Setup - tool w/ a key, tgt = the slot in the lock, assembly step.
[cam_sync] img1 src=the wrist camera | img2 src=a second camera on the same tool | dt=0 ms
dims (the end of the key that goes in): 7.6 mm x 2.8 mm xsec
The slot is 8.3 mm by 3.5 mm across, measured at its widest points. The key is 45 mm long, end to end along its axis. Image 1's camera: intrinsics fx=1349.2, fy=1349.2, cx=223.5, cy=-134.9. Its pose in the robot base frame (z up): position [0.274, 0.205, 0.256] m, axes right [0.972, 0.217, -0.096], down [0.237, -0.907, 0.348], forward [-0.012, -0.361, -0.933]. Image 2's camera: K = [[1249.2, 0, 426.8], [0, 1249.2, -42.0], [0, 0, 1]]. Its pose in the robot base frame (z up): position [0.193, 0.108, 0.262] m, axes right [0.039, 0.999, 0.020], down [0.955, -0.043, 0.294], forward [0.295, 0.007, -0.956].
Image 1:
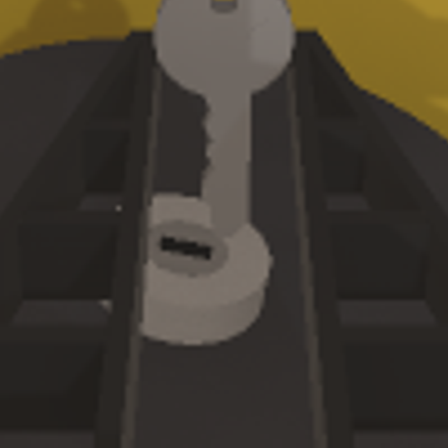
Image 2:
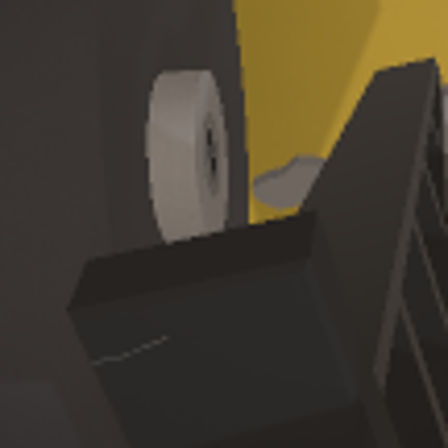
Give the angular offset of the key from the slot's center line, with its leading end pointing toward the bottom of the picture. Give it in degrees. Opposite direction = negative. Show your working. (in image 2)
Leading end at (254, 188)
10 mm back along its center line: (315, 175)
If it were straight, that would be at (318, 183)
The difference has a component of 8.5 px toward the top of the picture
At about 6.47 px/mm, that's 8.5 / 6.47 = 1.3 mm
Its tail end leans asin(1.3 / 10) = 7° that way, so its leading end points toward the bottom of the picture
Final answer: 7
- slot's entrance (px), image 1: (185, 247)
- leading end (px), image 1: (223, 231)
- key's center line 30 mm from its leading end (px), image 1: (223, 60)
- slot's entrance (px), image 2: (211, 154)
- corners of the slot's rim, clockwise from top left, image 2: (209, 125), (216, 172), (213, 183), (206, 135)
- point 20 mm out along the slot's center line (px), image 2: (337, 143)
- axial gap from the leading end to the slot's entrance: 6.5 mm
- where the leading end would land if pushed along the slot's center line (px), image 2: (213, 192)
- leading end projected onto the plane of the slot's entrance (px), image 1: (216, 266)
